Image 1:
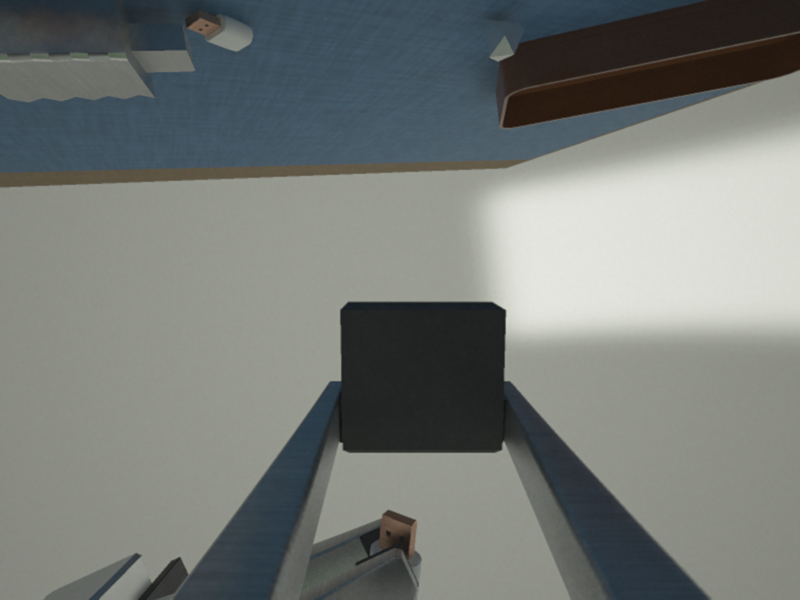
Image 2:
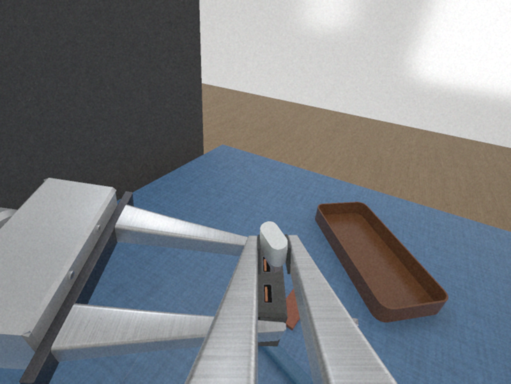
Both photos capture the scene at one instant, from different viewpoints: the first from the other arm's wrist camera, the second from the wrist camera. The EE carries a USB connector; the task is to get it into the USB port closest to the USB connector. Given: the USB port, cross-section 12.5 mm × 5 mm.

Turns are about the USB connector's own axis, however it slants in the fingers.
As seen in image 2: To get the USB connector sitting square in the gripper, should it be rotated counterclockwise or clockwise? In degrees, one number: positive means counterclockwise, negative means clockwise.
-27.6

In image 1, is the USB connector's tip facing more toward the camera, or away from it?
toward
